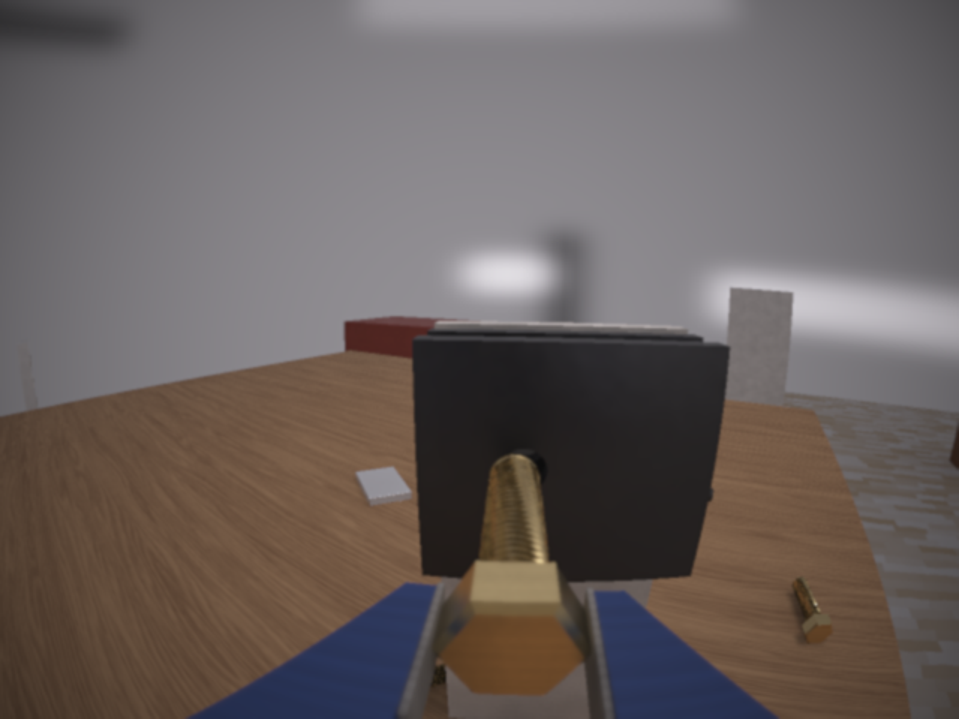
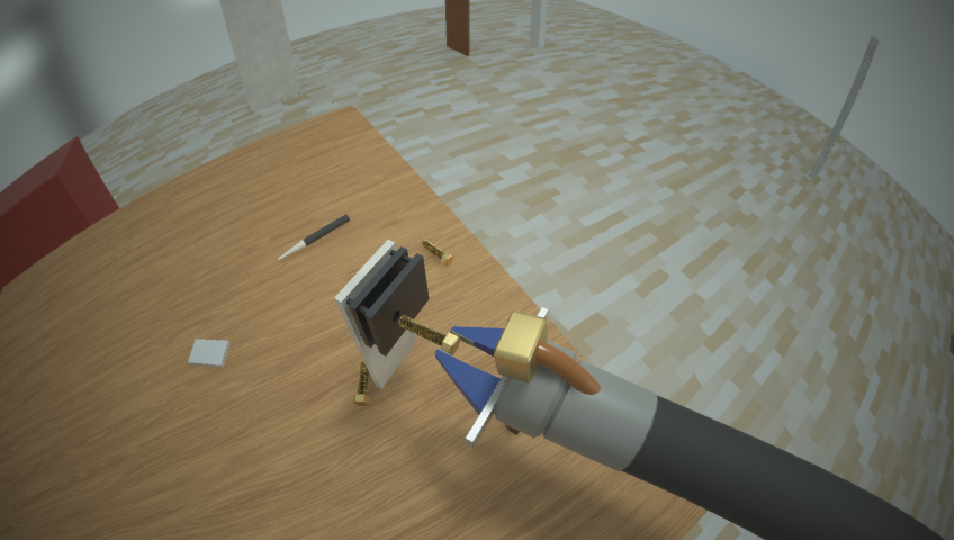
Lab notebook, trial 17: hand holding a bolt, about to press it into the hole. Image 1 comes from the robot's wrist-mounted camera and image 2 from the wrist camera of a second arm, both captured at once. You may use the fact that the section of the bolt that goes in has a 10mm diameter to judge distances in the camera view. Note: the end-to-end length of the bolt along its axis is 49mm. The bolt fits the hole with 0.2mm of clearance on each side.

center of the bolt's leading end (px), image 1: (514, 476)
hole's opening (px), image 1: (523, 471)
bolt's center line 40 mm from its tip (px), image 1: (513, 608)
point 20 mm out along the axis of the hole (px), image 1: (523, 516)
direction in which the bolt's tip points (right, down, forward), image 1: [0.07, -0.17, 0.98]
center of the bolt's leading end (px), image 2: (401, 320)
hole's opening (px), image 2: (396, 316)
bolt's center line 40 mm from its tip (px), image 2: (445, 341)
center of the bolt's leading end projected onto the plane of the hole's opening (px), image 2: (394, 316)
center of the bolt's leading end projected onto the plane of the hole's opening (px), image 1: (514, 462)
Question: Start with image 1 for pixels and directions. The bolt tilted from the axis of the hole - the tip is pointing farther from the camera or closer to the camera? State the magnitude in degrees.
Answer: 0°
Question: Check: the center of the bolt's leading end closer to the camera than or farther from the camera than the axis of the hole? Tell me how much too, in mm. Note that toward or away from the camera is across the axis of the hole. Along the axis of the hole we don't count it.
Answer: closer, 2 mm
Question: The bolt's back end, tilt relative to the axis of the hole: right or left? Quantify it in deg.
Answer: right, 1°
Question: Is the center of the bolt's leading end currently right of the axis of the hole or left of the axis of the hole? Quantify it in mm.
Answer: left, 2 mm
